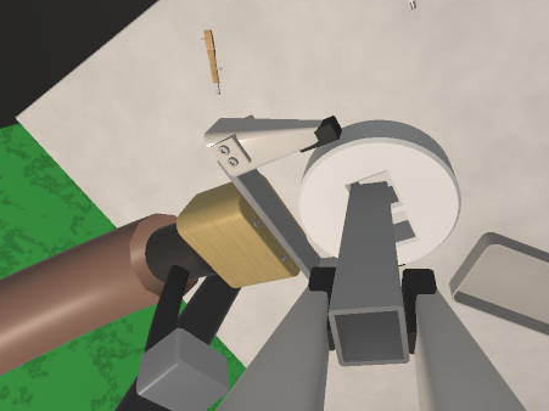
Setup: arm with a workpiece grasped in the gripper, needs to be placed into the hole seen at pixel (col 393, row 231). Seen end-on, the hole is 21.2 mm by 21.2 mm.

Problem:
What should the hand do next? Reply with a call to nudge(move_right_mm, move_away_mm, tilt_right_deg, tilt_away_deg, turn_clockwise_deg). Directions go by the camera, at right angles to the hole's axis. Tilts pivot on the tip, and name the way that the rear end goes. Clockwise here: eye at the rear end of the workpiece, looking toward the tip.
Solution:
nudge(12.0, 28.1, -1, 14, -15)
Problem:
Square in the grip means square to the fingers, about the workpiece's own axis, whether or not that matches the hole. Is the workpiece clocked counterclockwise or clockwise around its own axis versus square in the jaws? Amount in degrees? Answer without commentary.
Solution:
Counterclockwise, 7 degrees
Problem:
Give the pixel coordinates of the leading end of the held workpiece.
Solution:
(371, 200)
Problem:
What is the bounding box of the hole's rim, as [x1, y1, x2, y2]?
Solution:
[370, 213, 416, 248]
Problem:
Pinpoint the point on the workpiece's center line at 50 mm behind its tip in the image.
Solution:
(370, 247)
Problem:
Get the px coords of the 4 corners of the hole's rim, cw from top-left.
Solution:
(370, 224), (404, 213), (416, 239), (383, 248)
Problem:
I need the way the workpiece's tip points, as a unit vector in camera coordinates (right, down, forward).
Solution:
[0.08, -0.37, 0.93]
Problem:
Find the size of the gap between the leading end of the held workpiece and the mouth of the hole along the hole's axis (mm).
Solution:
5.5 mm
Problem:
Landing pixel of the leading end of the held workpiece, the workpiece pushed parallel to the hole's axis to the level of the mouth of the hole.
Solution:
(371, 194)
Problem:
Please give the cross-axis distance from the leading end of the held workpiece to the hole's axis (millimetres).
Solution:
30.5 mm
